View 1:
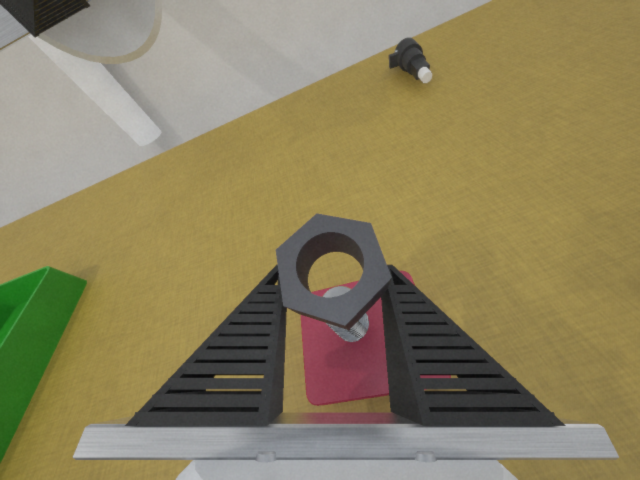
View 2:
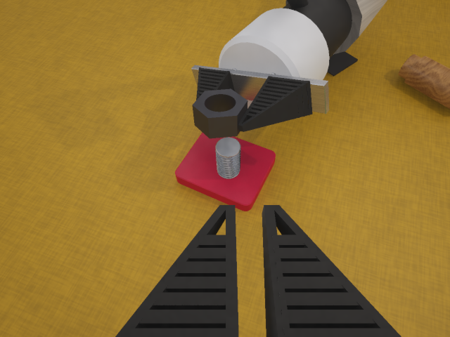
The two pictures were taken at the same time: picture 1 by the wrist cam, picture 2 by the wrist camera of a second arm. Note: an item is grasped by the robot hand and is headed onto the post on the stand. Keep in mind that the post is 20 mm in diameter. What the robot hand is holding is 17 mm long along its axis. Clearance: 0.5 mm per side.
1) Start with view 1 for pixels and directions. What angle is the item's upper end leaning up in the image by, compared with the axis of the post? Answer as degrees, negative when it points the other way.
-9
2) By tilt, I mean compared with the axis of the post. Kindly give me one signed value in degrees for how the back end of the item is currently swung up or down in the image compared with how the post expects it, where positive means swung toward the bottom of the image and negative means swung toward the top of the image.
+9°
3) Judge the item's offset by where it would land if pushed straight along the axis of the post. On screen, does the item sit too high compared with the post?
Yes
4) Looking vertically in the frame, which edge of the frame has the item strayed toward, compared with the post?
The top edge
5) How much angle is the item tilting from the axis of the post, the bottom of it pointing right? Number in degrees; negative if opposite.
-6
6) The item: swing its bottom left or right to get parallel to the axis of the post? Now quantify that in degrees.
right, 6 deg
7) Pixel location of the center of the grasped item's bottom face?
(335, 278)
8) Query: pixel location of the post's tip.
(339, 305)
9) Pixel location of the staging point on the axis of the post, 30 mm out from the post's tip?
(320, 277)
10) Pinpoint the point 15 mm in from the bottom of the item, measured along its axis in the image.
(330, 264)
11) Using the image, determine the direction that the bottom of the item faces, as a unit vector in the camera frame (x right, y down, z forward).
[0.19, 0.43, 0.88]
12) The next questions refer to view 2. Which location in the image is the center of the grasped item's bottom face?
(220, 123)
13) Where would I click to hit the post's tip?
(228, 146)
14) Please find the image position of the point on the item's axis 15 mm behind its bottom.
(220, 105)
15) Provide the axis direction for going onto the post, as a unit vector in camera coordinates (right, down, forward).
[0.02, 0.56, 0.83]
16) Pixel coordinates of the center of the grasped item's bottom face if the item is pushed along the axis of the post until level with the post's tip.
(222, 145)
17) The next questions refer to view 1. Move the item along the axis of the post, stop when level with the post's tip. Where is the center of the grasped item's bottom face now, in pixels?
(348, 300)
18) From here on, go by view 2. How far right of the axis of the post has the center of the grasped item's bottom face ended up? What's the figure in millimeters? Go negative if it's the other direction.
-4.5
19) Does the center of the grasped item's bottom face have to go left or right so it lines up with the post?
right
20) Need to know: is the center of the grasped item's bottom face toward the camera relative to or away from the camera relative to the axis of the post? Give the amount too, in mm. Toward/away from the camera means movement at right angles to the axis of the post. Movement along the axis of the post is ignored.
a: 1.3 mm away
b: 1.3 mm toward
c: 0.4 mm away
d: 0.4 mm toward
a
